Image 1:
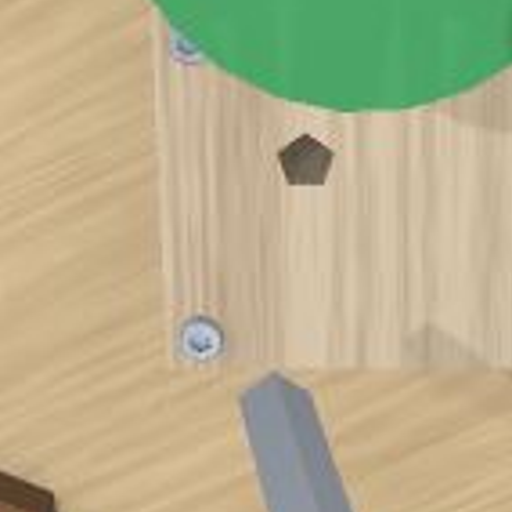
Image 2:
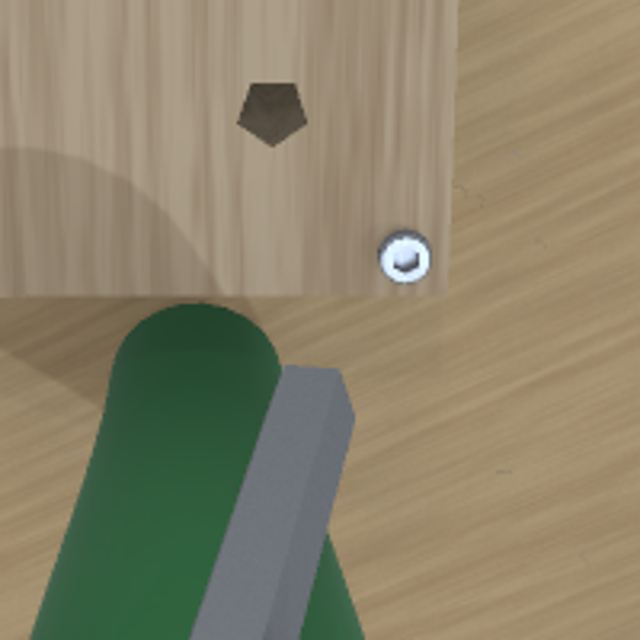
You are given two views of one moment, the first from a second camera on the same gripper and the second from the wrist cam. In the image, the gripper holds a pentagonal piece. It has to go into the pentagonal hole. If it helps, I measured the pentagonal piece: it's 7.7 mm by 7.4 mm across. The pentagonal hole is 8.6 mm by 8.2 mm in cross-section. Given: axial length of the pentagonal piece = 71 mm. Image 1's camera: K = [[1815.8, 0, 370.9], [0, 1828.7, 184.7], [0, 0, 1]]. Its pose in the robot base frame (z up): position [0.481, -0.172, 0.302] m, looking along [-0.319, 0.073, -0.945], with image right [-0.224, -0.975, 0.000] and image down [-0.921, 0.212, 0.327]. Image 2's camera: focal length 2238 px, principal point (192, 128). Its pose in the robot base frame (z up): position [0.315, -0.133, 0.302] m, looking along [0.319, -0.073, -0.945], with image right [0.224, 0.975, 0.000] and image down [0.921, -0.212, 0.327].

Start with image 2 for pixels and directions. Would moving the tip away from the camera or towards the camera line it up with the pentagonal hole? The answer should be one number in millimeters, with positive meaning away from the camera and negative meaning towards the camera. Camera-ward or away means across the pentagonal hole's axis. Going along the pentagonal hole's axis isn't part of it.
0.6
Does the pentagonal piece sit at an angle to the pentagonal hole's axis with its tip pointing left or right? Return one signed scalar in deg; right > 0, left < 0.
10.5
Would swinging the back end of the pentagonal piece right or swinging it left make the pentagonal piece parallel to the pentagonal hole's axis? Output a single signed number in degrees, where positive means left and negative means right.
-10.5
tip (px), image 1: (273, 404)
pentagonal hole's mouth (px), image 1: (305, 161)
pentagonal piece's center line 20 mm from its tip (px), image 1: (301, 494)
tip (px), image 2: (312, 399)
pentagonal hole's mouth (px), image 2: (272, 112)
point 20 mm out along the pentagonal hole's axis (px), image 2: (278, 169)
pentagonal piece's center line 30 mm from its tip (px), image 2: (258, 576)
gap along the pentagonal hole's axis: 79.7 mm
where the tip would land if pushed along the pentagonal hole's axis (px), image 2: (278, 107)
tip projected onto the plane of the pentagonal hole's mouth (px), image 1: (301, 166)
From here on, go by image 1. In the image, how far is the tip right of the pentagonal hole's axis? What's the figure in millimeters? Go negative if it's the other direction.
-0.6
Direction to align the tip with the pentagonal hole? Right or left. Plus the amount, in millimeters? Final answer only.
right, 0.6 mm
